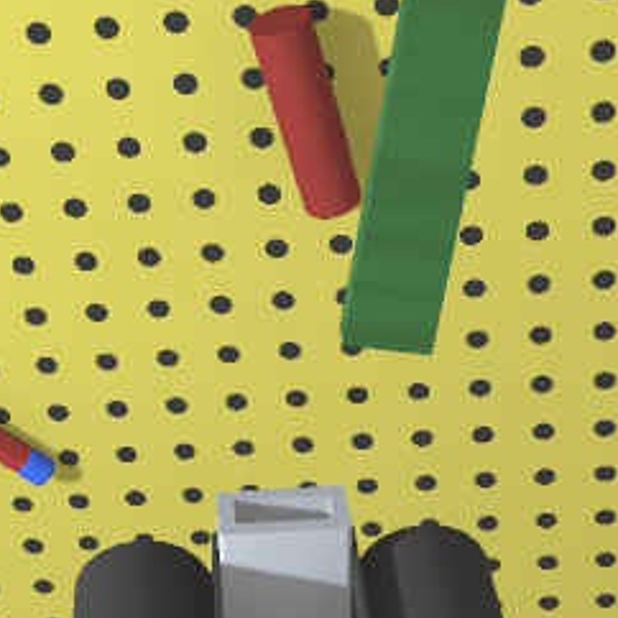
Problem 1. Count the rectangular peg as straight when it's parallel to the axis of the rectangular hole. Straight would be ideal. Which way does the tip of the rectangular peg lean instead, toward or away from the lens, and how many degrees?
Toward the lens, 2°
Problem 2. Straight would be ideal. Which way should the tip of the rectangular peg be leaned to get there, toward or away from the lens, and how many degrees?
Away from the lens, 2°
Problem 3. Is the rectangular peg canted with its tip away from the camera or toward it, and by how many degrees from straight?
Tip toward the camera, 2°
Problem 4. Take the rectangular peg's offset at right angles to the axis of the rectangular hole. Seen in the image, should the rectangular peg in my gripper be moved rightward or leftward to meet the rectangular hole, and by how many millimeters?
Leftward, 8.9 mm
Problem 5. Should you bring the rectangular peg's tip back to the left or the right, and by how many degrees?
The right, 10°
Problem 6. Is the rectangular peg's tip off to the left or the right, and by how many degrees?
The left, 10°
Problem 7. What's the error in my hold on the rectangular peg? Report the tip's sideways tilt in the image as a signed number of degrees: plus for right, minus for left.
-10°
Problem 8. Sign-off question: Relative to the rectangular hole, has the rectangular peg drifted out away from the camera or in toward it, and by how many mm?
In toward the camera, 3.2 mm
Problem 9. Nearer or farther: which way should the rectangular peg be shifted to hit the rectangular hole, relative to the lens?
Farther
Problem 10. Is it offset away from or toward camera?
Toward
